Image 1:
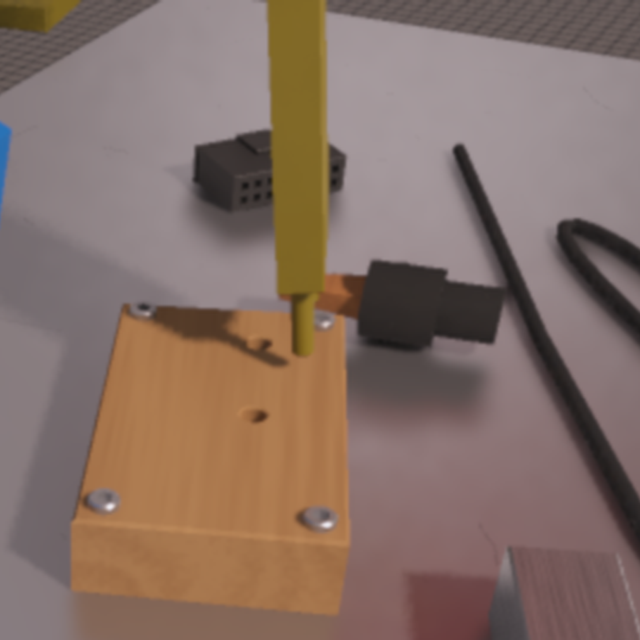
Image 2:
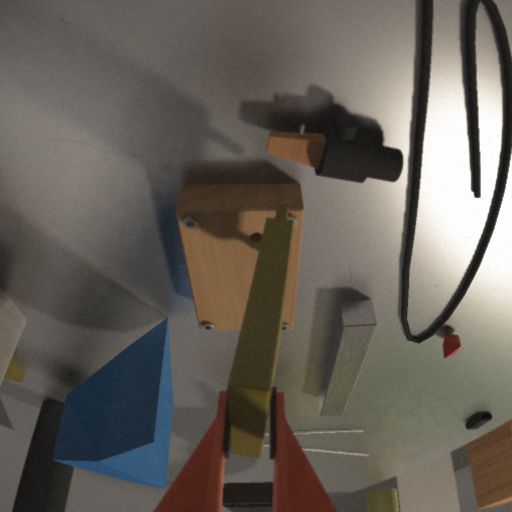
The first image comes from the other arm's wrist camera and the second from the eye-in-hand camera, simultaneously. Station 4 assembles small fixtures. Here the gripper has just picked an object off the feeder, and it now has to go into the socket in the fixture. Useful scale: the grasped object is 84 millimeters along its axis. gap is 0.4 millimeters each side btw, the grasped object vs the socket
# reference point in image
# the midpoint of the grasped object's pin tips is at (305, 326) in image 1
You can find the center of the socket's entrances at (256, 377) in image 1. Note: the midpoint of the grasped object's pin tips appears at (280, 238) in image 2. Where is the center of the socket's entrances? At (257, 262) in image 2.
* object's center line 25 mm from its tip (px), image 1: (303, 217)
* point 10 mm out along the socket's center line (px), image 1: (260, 336)
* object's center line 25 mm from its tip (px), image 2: (274, 279)
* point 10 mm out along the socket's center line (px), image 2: (256, 279)
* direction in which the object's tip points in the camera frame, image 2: [0.19, -0.55, 0.81]
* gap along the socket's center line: 3 mm
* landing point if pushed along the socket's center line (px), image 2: (280, 233)
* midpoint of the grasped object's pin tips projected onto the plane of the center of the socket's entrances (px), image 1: (304, 339)
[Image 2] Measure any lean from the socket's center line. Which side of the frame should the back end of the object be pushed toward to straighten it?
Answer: Right
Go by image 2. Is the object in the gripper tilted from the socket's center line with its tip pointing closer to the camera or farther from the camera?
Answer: farther
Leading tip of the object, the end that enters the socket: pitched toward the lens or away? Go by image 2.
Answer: Away
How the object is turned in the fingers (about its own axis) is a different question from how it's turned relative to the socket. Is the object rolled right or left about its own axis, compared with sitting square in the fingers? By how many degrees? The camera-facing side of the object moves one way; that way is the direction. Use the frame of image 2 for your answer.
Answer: 0°
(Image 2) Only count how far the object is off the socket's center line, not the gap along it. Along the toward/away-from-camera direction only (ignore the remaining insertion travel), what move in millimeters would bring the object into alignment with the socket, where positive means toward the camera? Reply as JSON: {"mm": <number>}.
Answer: {"mm": -17}
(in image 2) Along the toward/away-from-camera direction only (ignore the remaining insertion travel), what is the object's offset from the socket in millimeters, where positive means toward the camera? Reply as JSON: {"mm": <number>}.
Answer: {"mm": 17}
